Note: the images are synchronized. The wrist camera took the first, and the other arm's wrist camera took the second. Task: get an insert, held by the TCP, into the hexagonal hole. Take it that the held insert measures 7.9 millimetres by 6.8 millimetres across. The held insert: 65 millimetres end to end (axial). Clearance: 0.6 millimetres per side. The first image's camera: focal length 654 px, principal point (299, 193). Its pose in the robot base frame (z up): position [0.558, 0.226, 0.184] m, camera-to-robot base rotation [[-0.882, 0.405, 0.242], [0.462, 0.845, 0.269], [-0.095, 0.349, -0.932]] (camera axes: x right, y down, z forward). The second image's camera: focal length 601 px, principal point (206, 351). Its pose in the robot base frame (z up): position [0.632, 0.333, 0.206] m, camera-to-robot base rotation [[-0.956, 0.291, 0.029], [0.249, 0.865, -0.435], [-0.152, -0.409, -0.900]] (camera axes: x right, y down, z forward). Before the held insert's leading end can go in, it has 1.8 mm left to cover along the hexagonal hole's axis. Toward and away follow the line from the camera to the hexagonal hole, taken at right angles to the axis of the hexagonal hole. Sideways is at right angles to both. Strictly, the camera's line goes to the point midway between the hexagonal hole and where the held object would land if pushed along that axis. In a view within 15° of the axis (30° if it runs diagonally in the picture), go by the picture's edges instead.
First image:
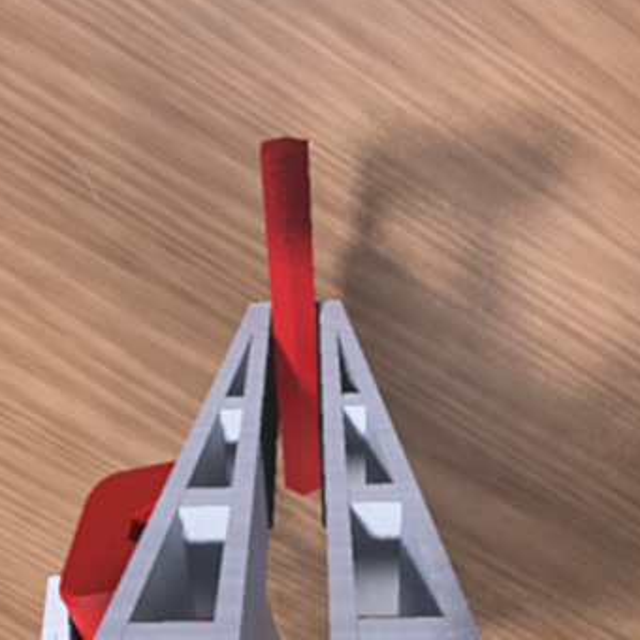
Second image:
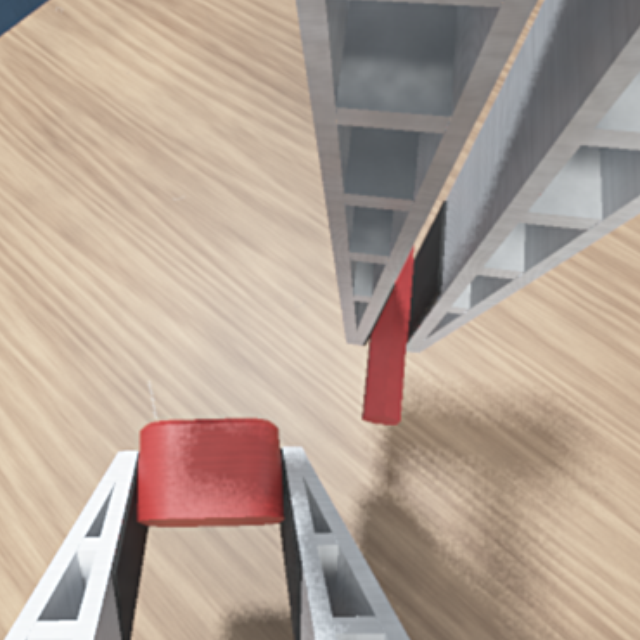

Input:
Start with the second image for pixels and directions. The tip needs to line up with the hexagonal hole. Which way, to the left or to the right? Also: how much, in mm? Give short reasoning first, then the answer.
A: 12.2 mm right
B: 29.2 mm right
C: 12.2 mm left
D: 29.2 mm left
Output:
Tip at (380, 420), hexagonal hole at (227, 432)
Gap along the axis ≈ 1.8 mm
Pushed straight in, it lands at (381, 429)
Its miss has a component of 153.8 px to the right
Scale that way ≈ 5.27 px/mm
Offset = 153.8 / 5.27 = 29.2 mm
=> D

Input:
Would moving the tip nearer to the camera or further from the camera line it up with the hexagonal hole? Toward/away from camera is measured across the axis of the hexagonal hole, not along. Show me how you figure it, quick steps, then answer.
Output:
The second image: tip at (380, 420), hexagonal hole at (227, 432)
The first image: tip at (303, 478), hexagonal hole at (150, 523)
Let g be the gap along the axis, d the offset away from the second image's camera, and s the offset to the right in the second image
s ≈ 29.2 mm
In the second image it looks 1.5 mm out along the axis: 0.98 g - 0.2 d + 0.03 s = 1.5
In the first image it looks -8.0 mm out along the axis: 0.72 g + 0.56 d - 0.42 s = -8.0
Solving: g = 1.7 mm, d = 5.4 mm
=> Nearer
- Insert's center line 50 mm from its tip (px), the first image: (289, 237)
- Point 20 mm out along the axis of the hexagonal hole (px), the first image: (112, 444)
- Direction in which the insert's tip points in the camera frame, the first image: [0.04, 0.91, 0.42]
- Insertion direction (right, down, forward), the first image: [0.24, 0.88, 0.41]
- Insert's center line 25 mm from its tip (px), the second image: (390, 302)
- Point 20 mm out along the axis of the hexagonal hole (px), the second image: (224, 334)
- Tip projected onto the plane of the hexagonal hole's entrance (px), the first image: (306, 485)
